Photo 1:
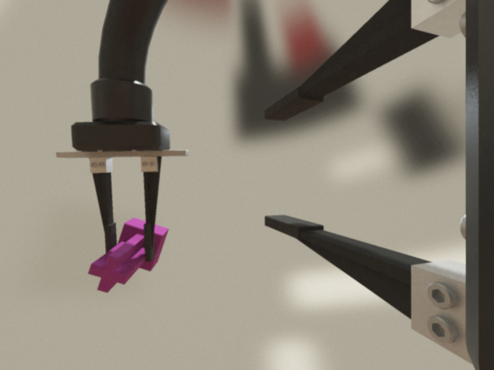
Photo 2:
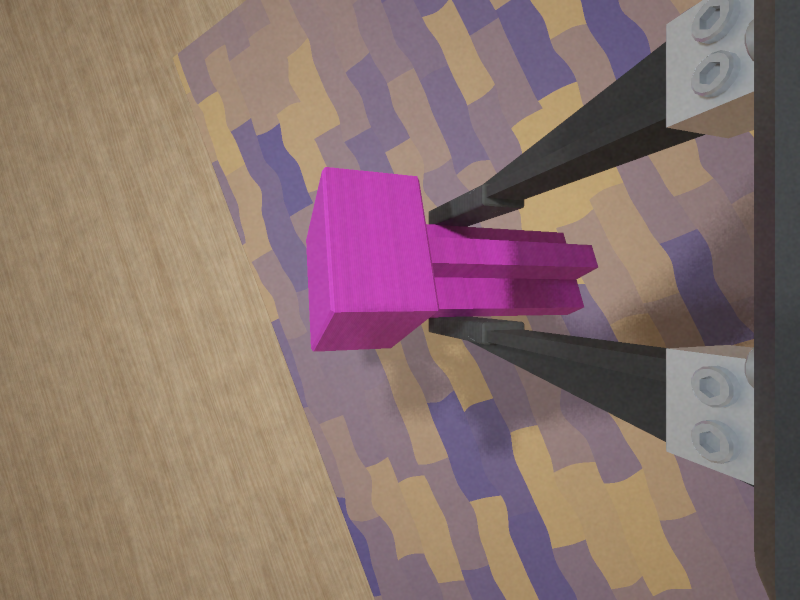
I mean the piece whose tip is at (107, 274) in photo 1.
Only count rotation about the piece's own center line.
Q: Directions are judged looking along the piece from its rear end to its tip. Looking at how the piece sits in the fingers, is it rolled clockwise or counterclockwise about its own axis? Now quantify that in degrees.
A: 20° counterclockwise
